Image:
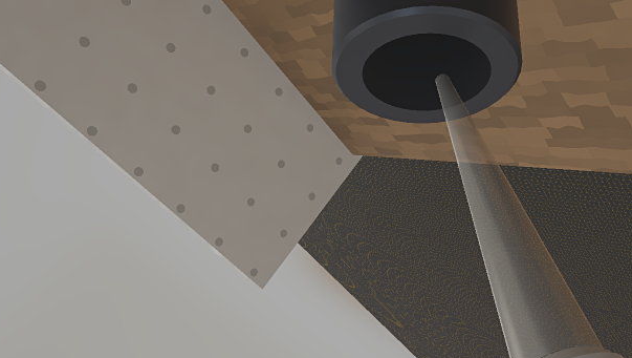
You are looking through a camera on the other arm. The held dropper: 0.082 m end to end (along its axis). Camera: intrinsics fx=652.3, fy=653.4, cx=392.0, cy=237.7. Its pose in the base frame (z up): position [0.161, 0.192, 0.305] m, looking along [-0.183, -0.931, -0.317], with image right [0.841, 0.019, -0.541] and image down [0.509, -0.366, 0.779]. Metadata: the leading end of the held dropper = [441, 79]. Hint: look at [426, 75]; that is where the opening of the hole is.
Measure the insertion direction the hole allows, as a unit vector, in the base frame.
[-0.54, 0.00, -0.84]
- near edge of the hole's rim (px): [424, 33]
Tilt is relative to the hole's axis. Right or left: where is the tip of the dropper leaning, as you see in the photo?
left
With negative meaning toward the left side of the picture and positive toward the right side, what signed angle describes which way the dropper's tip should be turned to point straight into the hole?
+14°
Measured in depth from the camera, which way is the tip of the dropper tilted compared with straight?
Away from the camera
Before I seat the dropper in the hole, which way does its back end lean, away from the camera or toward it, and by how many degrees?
Toward the camera, by 12 degrees.
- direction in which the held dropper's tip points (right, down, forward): [-0.23, -0.80, 0.55]
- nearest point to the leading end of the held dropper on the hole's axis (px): [426, 83]
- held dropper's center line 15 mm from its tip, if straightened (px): [447, 236]
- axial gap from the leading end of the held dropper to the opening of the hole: 0.8 mm
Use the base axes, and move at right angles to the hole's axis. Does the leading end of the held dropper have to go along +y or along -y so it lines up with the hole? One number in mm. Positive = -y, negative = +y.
0.6
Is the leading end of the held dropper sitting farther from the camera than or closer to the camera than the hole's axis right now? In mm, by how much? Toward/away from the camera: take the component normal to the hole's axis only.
0.5 mm closer
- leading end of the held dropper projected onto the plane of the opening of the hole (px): [441, 71]
